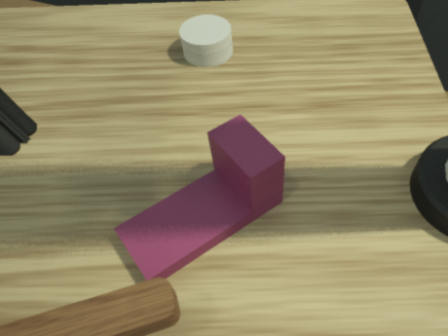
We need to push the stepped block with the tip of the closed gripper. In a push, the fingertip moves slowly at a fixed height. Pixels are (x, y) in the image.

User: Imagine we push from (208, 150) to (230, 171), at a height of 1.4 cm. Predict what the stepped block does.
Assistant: It slides, and turns clockwise by about 20° (seen from above).
